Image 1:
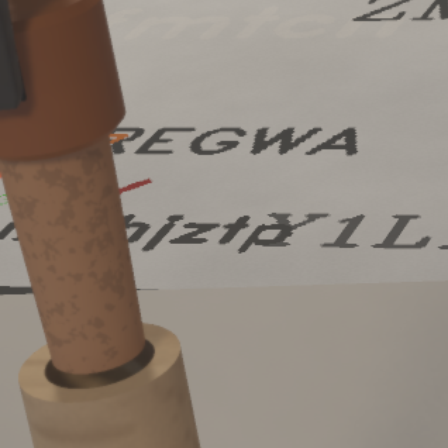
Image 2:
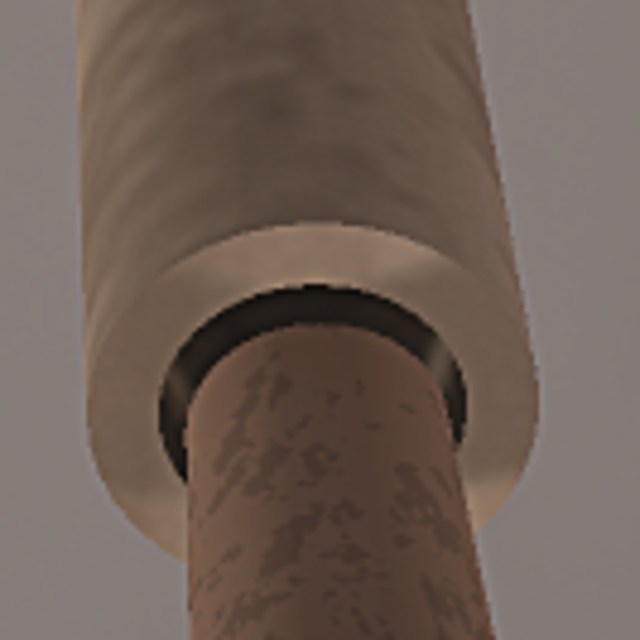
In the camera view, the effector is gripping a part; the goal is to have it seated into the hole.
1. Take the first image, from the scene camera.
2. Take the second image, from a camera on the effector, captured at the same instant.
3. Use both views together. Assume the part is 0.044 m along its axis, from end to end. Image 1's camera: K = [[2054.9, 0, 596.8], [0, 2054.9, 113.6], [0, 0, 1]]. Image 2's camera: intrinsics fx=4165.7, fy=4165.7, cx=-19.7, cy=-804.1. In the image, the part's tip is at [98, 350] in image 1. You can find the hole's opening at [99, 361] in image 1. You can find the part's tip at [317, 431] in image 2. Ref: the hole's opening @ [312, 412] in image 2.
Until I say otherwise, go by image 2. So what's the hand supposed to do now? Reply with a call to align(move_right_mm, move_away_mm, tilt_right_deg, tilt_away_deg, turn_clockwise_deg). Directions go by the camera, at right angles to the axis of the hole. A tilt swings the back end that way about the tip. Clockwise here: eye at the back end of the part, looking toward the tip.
align(-0.1, 0.2, 0, 0, 0)
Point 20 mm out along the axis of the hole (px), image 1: [66, 207]
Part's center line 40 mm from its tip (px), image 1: [27, 32]
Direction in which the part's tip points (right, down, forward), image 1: [0.10, 0.92, 0.39]
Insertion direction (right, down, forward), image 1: [0.10, 0.92, 0.38]
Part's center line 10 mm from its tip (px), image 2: [336, 598]
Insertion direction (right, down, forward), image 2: [0.01, -0.38, 0.93]
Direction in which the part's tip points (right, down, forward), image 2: [0.00, -0.38, 0.92]
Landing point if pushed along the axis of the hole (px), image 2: [315, 408]
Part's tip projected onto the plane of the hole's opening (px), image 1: [101, 361]
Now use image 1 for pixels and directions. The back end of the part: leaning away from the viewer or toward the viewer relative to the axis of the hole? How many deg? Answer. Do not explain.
Toward, 0.1°
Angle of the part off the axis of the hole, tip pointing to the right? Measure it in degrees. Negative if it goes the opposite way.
0.4
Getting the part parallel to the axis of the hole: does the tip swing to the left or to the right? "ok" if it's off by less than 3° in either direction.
ok
